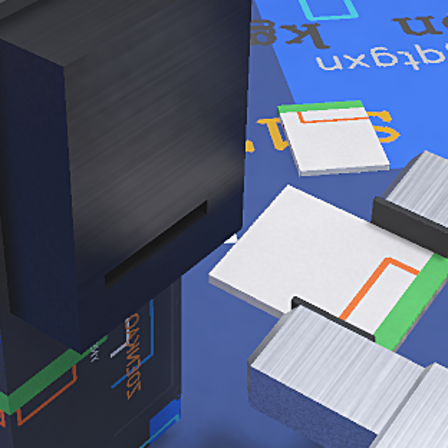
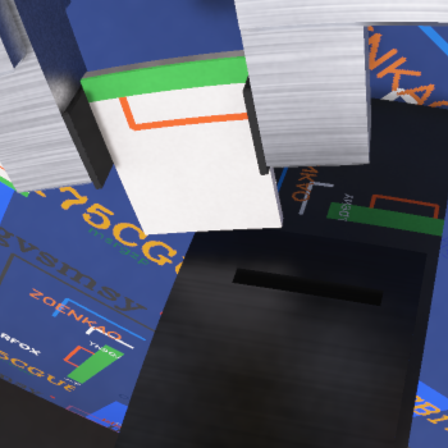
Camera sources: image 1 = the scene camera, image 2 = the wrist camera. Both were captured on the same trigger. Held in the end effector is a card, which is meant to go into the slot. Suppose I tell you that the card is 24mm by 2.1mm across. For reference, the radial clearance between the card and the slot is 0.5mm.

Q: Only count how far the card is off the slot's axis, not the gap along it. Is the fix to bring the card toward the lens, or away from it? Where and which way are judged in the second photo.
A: Toward the lens, 12.8 mm.

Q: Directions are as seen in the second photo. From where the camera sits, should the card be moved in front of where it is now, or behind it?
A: in front

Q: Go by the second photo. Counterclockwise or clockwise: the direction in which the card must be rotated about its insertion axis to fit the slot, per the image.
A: clockwise

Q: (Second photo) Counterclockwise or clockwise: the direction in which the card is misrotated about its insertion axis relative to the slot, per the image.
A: counterclockwise

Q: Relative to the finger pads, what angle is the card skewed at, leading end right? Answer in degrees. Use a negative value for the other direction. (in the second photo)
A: 0

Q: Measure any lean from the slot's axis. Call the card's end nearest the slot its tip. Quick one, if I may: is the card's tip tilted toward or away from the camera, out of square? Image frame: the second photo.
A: Toward

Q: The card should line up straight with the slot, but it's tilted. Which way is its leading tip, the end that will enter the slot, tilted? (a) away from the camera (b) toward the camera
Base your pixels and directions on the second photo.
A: b

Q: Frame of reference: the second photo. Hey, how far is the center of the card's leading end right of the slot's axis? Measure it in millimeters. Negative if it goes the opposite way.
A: -13.1

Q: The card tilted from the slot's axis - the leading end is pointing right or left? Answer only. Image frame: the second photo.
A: Right

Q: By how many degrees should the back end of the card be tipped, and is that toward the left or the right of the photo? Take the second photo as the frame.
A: 2°, toward the right.
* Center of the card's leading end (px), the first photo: [248, 231]
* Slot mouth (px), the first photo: [157, 243]
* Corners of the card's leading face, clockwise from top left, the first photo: [287, 184], [286, 192], [208, 282], [207, 273]
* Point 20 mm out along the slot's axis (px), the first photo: [260, 296]
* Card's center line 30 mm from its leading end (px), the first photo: [408, 310]
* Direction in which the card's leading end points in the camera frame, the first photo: [-0.82, -0.41, 0.40]
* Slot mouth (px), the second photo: [306, 286]
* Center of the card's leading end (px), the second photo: [212, 226]
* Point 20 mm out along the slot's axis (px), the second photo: [297, 204]
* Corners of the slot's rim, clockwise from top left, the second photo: [237, 267], [383, 290], [380, 306], [231, 282]
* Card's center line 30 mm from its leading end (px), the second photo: [165, 74]
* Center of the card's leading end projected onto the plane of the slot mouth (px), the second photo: [218, 245]
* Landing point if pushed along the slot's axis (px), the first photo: [224, 220]
